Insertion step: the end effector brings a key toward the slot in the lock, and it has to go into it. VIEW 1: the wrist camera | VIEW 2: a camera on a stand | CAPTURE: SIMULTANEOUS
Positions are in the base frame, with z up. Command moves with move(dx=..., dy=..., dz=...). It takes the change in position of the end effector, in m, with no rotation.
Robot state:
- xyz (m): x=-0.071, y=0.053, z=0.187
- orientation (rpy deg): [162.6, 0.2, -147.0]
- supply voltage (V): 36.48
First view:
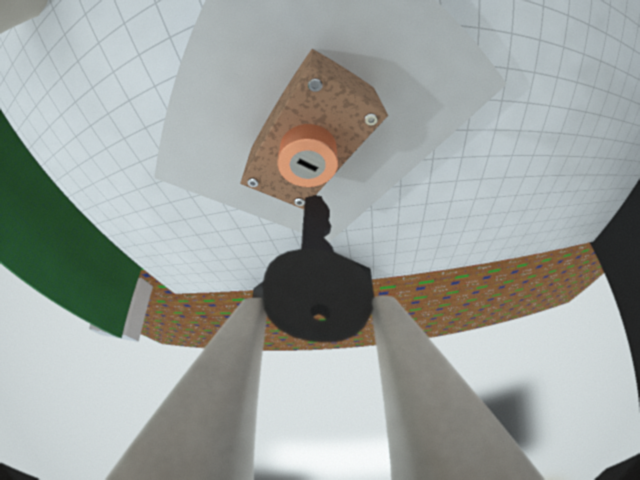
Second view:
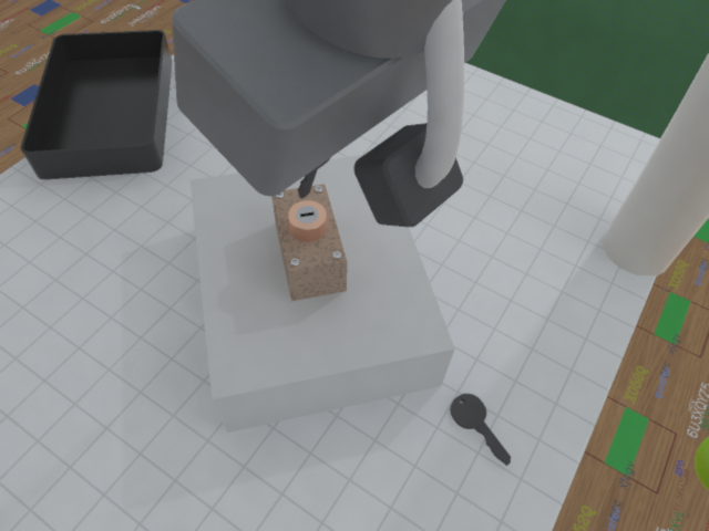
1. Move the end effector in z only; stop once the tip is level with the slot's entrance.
move(dx=0.000, dy=0.000, dz=-0.020)
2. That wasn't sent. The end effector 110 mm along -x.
move(dx=-0.110, dy=0.000, dz=0.000)
